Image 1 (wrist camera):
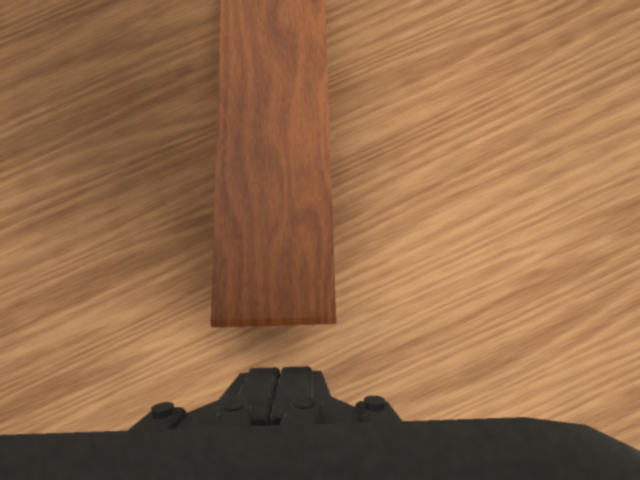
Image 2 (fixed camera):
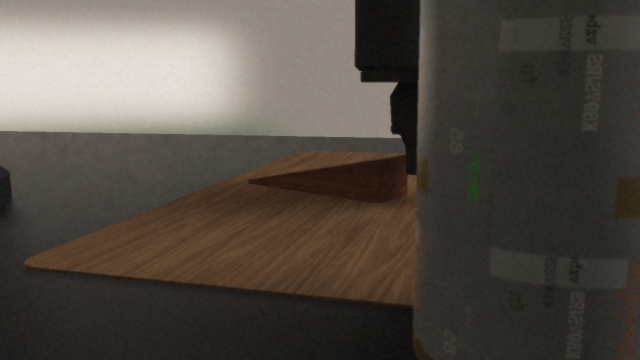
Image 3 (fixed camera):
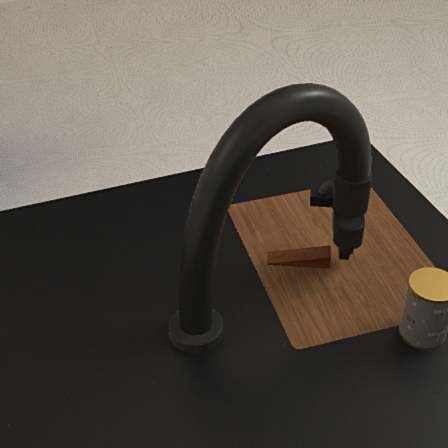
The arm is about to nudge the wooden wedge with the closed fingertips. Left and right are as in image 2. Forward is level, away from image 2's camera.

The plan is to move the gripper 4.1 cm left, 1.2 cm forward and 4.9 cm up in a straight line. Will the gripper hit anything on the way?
No.
